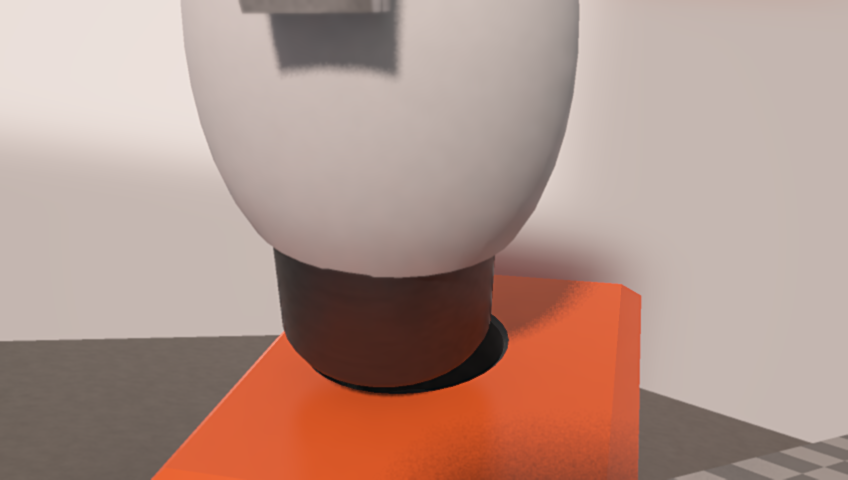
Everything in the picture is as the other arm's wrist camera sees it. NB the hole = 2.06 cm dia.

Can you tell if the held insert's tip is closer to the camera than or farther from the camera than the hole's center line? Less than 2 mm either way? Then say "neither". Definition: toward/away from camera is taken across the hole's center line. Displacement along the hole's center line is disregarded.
Closer
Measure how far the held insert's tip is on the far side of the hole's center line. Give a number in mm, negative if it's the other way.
-4.2
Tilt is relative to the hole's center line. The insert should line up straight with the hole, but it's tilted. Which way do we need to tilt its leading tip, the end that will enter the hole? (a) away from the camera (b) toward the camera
b
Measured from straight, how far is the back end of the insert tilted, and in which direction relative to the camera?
13°, toward the camera
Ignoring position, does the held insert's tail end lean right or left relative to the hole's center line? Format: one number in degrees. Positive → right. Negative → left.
1
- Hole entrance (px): (406, 338)
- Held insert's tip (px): (387, 317)
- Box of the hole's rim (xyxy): [308, 297, 503, 390]
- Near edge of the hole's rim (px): (410, 390)
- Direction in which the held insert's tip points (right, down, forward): [0.00, 0.83, 0.56]
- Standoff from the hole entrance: 4.8 mm
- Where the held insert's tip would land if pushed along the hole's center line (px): (389, 359)
